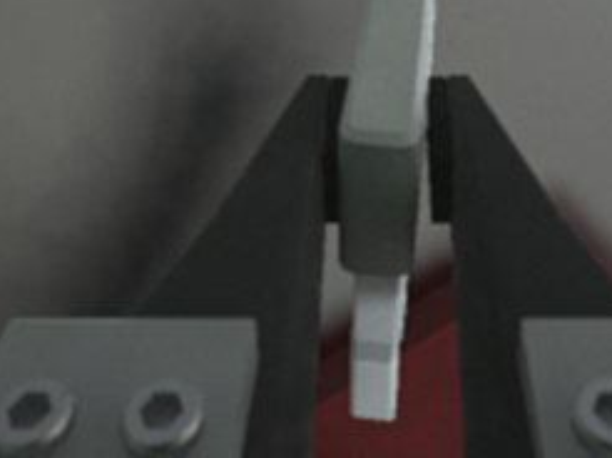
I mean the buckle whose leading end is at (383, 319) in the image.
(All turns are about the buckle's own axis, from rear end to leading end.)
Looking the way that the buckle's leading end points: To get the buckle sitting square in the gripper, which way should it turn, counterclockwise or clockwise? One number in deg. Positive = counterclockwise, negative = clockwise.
6
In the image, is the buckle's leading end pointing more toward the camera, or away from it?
Away
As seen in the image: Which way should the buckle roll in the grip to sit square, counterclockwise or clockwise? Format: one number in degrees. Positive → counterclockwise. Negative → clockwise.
6
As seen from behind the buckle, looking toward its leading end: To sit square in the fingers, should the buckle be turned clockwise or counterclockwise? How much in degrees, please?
6 degrees counterclockwise
